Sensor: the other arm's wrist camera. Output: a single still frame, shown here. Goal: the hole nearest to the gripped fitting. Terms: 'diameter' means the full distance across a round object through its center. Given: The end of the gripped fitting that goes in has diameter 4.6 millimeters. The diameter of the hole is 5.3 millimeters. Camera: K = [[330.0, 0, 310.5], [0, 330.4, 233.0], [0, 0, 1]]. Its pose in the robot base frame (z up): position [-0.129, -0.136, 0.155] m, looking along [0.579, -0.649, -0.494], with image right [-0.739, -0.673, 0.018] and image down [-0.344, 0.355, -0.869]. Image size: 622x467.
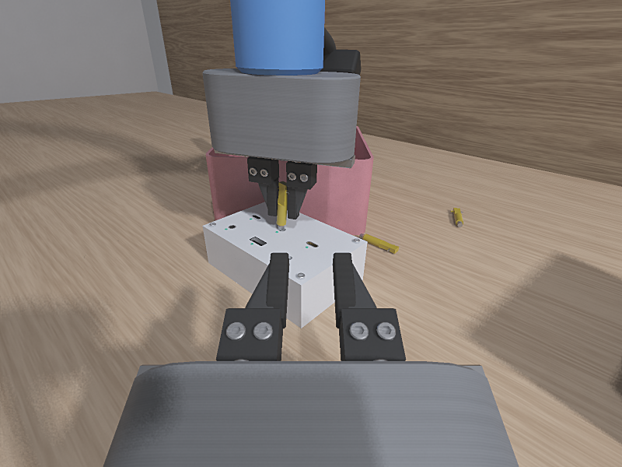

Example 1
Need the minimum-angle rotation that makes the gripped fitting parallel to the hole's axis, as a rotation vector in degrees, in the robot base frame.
[-2, 6, 0]
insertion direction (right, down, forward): [-0.02, 0.87, 0.49]
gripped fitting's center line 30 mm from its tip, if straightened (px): [279, 191]
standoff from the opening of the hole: 0.4 mm
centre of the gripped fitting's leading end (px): [280, 228]
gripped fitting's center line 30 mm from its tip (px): [283, 192]
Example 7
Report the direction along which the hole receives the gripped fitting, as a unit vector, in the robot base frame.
[0.00, 0.00, -1.00]
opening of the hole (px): [282, 229]
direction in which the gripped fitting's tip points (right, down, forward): [-0.11, 0.84, 0.52]
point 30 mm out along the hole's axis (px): [281, 192]
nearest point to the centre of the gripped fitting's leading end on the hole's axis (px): [282, 229]
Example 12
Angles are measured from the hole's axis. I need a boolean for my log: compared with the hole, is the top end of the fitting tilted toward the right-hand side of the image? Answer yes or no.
yes
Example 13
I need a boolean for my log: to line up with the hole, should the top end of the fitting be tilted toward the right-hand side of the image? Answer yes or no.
no
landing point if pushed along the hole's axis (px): [280, 229]
